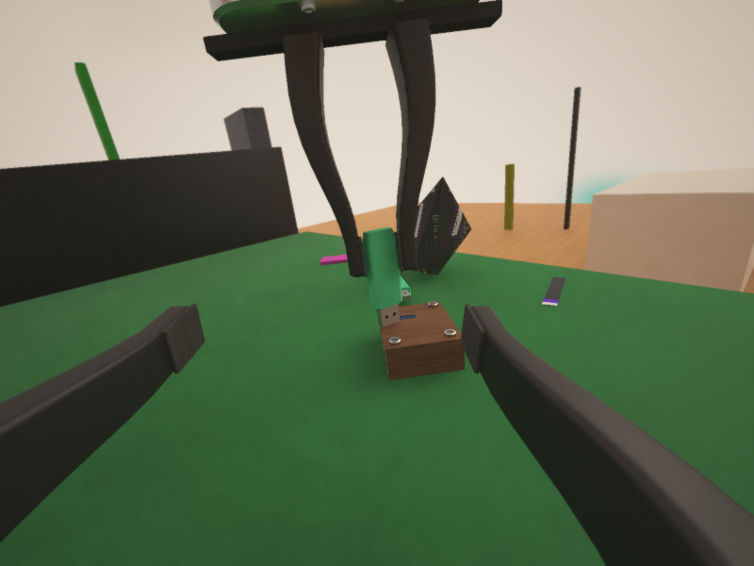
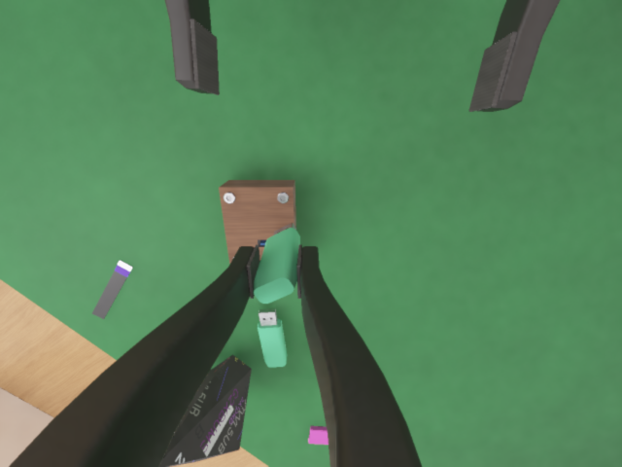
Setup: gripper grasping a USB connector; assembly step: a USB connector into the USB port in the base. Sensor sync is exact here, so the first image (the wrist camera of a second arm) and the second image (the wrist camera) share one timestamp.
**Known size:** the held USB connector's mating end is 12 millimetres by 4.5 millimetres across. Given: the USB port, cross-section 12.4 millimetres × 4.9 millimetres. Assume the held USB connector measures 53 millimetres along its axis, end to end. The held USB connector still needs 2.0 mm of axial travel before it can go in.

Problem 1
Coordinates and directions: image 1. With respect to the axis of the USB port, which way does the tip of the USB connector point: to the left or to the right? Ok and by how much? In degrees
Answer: right, 0.6 deg
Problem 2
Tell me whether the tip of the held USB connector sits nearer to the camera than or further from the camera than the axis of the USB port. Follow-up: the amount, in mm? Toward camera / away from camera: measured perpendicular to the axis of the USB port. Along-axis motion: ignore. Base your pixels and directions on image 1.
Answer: nearer, 10.5 mm
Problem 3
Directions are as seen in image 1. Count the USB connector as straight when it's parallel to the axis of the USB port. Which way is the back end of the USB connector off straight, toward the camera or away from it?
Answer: Away from the camera, by 3.2°.
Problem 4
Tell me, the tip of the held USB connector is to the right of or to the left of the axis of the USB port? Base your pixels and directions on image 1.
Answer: left
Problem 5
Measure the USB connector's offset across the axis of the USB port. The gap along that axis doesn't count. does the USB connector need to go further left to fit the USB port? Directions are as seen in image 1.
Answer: no
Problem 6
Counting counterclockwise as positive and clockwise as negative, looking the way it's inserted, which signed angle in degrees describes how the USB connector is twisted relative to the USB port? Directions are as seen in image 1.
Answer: 27.9°
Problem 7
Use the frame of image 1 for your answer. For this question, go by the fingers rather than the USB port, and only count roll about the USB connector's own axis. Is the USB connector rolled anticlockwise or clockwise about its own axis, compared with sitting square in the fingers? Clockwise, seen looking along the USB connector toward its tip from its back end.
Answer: anticlockwise
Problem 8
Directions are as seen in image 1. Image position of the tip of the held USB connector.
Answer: (389, 323)
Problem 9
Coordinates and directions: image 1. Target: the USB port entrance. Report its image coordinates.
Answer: (405, 317)
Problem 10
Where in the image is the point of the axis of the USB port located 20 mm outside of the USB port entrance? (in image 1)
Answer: (402, 285)
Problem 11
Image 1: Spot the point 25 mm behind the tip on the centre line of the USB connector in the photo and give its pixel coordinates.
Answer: (384, 281)
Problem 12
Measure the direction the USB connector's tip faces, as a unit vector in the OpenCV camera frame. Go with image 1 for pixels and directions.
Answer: [0.13, 0.95, 0.30]
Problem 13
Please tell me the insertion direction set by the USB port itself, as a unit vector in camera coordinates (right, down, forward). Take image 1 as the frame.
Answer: [0.12, 0.93, 0.35]
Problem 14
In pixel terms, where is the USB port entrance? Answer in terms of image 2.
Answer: (268, 243)
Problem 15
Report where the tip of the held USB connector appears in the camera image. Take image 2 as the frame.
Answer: (285, 229)
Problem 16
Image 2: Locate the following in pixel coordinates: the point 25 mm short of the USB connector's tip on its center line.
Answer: (281, 252)
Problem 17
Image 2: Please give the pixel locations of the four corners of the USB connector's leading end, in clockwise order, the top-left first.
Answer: (274, 231), (292, 222), (296, 228), (278, 237)
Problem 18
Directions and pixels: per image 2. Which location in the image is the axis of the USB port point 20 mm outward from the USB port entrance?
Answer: (262, 260)
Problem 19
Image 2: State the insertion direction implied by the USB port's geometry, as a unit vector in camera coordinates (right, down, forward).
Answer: [0.00, -0.40, 0.92]
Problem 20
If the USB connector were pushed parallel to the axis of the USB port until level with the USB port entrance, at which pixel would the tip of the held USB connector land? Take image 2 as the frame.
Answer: (285, 228)
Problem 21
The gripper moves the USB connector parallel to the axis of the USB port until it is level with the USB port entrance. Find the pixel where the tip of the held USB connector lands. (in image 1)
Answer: (389, 326)
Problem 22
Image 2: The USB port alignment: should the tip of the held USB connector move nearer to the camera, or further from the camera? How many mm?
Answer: further, 12.4 mm
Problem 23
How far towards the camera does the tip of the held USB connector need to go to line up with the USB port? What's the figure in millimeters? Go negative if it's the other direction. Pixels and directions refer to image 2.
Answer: -12.4
